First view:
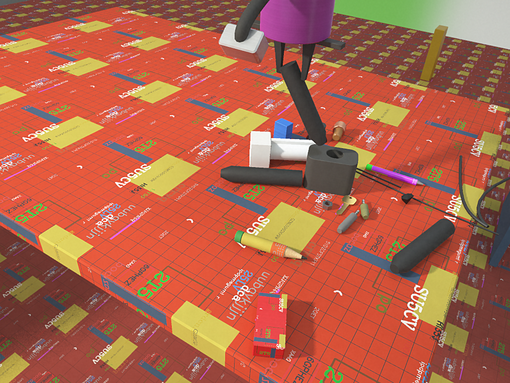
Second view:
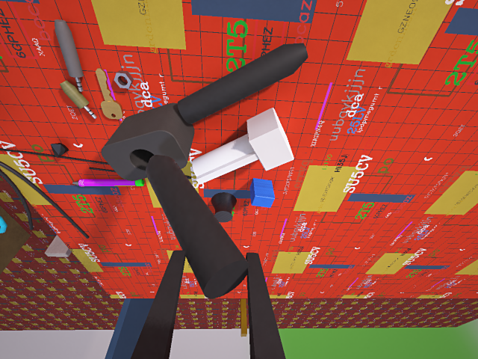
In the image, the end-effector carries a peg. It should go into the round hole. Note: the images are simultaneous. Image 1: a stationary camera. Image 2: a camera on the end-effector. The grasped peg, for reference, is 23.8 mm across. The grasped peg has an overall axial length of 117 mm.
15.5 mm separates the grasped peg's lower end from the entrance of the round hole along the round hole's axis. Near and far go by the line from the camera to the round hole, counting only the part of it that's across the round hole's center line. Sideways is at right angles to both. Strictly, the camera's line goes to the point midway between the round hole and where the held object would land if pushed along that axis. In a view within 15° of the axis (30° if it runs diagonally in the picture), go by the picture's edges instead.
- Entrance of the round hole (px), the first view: (335, 153)
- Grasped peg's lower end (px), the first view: (321, 143)
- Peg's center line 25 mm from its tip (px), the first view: (314, 127)
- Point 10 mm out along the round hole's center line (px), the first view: (336, 147)
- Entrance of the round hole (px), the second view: (143, 160)
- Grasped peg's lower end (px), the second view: (156, 161)
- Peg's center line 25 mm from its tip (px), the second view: (166, 176)
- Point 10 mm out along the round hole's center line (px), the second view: (140, 168)
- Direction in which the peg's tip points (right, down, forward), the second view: [-0.53, -0.52, 0.68]
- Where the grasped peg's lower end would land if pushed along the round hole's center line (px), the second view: (161, 150)
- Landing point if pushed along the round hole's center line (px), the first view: (320, 153)

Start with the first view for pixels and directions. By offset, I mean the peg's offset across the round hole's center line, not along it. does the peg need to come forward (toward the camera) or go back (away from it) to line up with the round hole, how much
back, 6 mm

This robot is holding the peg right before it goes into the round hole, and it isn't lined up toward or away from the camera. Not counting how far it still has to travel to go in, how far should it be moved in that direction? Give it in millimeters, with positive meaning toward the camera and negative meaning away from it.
-6 mm

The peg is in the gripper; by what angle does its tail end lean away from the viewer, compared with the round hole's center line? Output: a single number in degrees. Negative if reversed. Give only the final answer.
4

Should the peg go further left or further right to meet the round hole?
right

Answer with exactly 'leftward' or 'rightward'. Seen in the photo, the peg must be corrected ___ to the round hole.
rightward

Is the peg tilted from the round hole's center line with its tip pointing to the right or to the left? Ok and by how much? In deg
Right, 31°

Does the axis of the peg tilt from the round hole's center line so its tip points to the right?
Yes

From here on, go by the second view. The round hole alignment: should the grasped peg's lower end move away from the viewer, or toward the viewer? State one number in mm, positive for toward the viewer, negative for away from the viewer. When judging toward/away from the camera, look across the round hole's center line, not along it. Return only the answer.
-19

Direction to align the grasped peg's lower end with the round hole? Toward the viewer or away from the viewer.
Away
